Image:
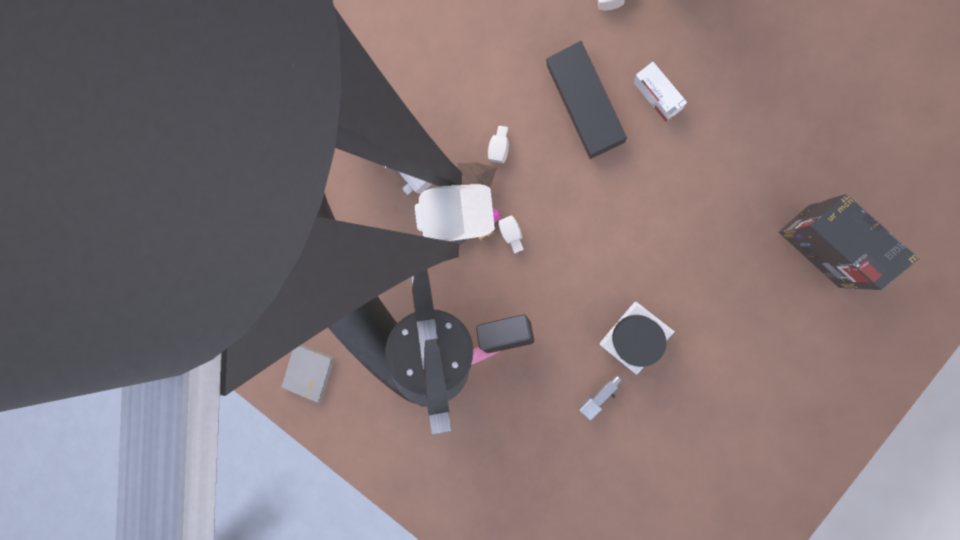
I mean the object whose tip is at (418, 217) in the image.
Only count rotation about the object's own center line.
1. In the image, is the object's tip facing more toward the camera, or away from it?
away
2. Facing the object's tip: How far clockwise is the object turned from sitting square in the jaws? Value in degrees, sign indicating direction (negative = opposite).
11
